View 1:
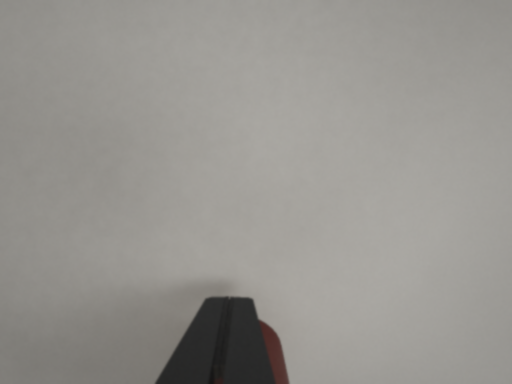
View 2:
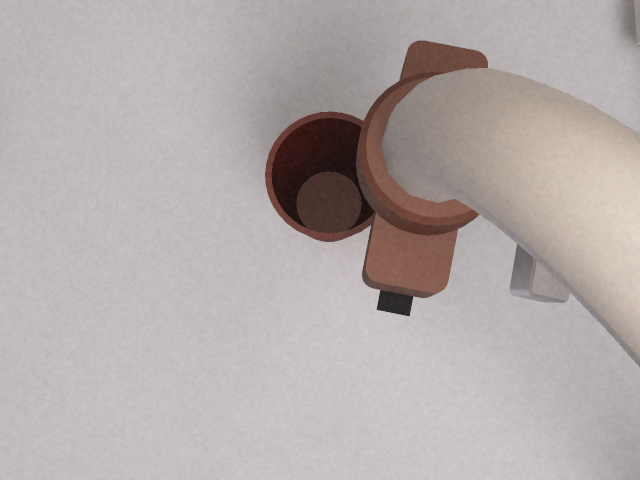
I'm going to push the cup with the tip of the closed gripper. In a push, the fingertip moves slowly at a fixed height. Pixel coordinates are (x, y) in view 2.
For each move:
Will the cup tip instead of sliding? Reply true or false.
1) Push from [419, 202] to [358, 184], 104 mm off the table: true
